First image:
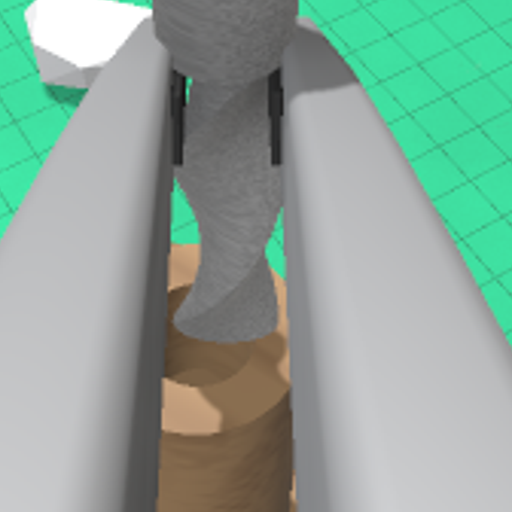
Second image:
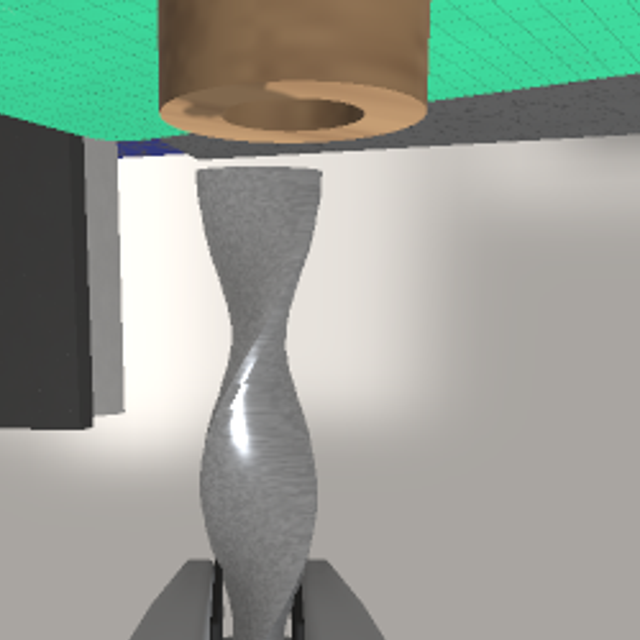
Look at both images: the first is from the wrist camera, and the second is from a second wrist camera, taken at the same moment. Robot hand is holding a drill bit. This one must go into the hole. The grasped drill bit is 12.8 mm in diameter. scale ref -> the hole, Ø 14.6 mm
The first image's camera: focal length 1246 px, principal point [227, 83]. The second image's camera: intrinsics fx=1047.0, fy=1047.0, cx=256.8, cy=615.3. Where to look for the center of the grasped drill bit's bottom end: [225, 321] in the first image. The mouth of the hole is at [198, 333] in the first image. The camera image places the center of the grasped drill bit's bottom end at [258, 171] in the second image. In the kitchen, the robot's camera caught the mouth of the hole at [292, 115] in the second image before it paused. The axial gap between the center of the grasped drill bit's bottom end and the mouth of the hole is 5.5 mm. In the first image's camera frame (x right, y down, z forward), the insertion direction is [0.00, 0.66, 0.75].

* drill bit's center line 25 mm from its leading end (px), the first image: [225, 200]
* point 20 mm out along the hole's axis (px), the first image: [195, 243]
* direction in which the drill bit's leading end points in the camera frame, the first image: [0.00, 0.66, 0.75]
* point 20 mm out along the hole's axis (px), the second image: [291, 320]
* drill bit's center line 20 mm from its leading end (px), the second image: [258, 374]
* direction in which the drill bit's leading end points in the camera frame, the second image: [0.00, -0.97, -0.23]
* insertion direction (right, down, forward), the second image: [0.00, -0.97, -0.23]
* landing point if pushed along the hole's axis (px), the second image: [258, 112]
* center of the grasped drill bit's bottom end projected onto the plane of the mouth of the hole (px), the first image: [225, 344]
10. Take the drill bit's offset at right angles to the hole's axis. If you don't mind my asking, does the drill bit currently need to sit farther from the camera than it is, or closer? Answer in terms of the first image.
farther
